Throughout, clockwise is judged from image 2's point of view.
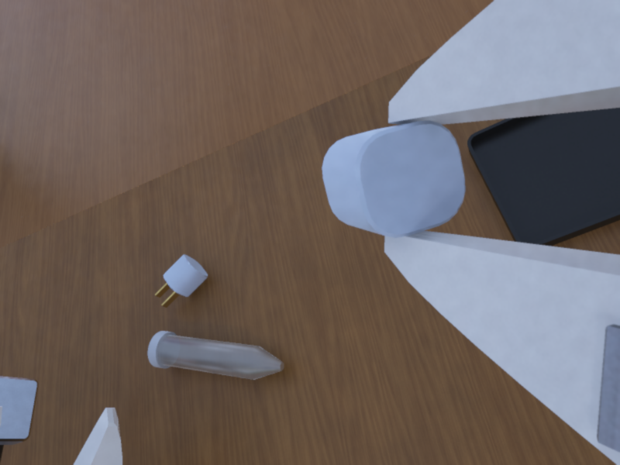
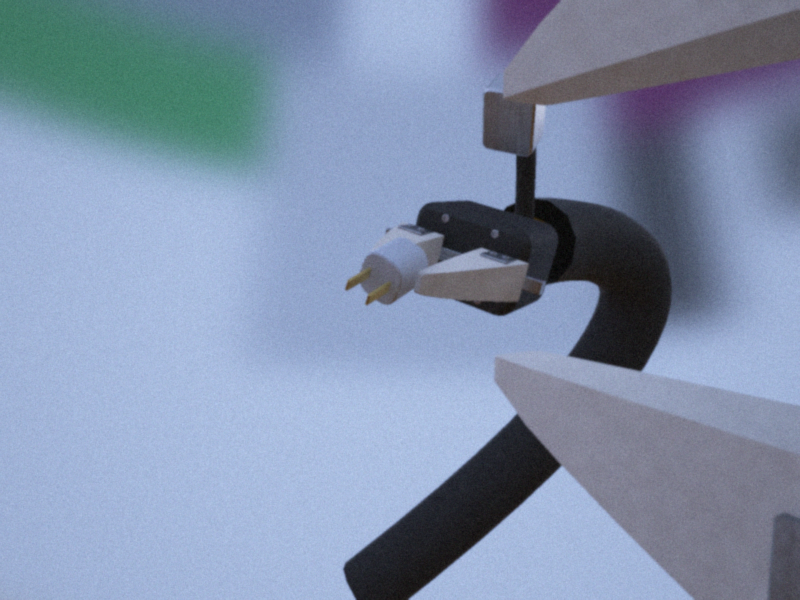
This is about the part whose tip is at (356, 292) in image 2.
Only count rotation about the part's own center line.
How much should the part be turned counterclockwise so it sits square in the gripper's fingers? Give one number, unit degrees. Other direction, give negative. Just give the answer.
16

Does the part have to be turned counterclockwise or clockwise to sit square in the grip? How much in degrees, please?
counterclockwise, 16°
